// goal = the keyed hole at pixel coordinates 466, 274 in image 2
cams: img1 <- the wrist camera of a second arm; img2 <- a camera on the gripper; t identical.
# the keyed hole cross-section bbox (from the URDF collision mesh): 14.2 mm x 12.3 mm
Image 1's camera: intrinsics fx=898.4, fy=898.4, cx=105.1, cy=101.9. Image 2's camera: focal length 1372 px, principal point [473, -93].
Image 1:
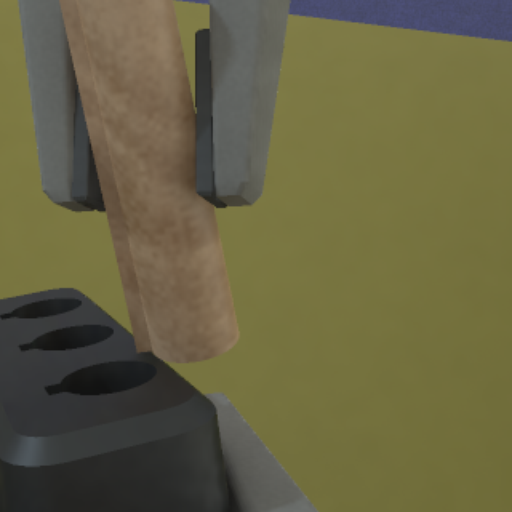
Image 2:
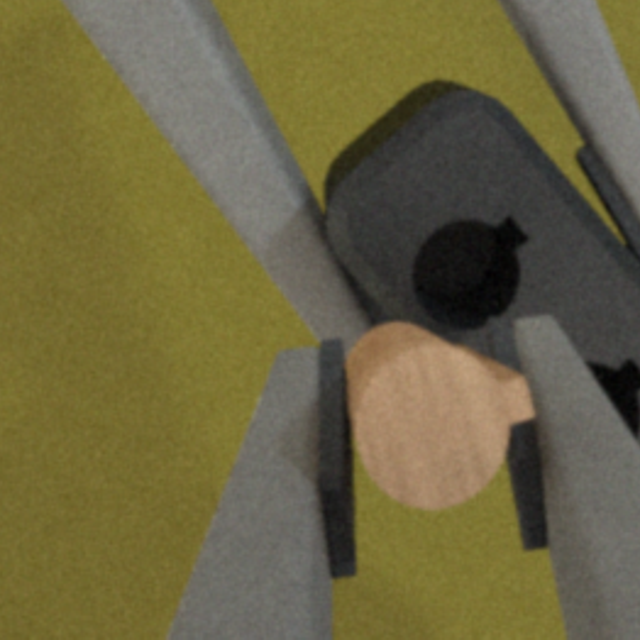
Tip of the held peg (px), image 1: [195, 340]
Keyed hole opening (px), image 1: [108, 377]
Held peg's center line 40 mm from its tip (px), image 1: [134, 48]
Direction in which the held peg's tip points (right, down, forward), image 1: [0.21, 0.96, 0.18]
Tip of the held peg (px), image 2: [396, 378]
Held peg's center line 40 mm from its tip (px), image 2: [424, 414]
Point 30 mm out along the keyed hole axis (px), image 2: [504, 334]
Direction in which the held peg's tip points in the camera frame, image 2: [-0.11, 0.25, 0.96]
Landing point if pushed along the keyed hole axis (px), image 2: [396, 375]
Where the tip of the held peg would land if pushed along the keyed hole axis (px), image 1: [196, 349]
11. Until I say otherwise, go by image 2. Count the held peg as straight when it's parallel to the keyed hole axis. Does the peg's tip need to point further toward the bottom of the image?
No
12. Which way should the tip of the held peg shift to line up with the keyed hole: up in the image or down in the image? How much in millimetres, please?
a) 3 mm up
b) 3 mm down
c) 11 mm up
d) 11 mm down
c
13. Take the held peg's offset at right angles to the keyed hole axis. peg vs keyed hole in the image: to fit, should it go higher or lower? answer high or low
high
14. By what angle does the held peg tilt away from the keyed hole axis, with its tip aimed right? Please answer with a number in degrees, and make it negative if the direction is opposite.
0
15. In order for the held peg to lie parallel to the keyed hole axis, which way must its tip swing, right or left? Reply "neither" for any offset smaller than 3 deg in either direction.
neither
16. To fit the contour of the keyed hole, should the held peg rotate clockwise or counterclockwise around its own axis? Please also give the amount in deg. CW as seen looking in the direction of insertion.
Counterclockwise, 26 deg
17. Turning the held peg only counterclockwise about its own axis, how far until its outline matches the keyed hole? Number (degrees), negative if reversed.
26
